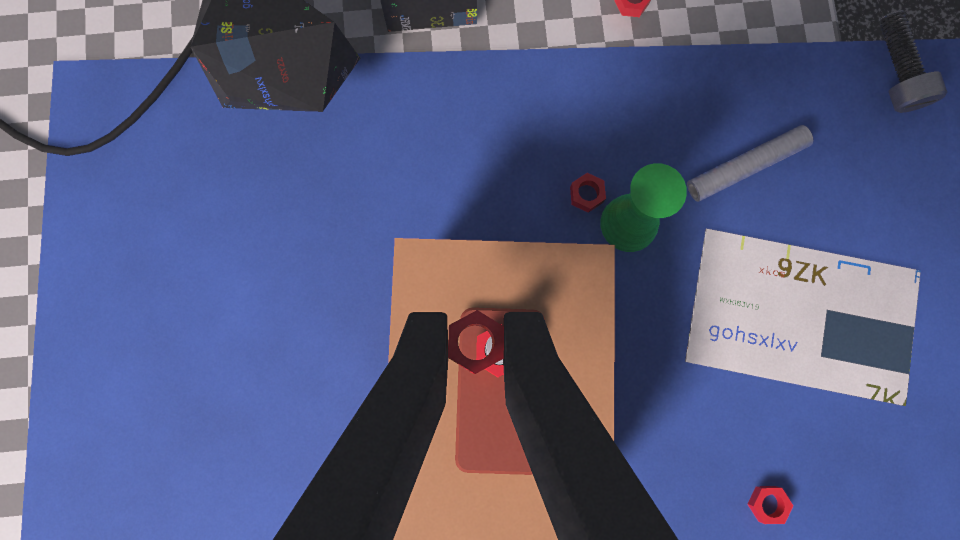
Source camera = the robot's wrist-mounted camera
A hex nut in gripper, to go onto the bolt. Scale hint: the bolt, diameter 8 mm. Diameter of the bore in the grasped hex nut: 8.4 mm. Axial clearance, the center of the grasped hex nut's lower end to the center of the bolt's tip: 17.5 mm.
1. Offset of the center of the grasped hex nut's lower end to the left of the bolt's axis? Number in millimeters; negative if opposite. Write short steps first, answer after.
Bottom at [474, 343], bolt at [500, 347]
Gap along the axis ≈ 17.5 mm
Pushed straight on, it lands at [474, 347]
Its miss has a component of 26.1 px left
Scale that way ≈ 3.81 px/mm
Offset = 26.1 / 3.81 = 6.9 mm
=> 6.9
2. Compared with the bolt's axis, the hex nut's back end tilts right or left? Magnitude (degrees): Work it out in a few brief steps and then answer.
Bottom at [474, 343]
10 mm back along its center line: [477, 341]
If it were straight, that would be at [474, 339]
The difference has a component of 2.3 px right
At about 4.41 px/mm, that's 2.3 / 4.41 = 0.5 mm
Its back end leans asin(0.5 / 10) = 3° that way, so its bottom points left
=> right, 3°
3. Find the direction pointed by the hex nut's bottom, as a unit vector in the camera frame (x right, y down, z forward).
[-0.05, 0.14, 0.99]
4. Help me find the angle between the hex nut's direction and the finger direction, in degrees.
34°
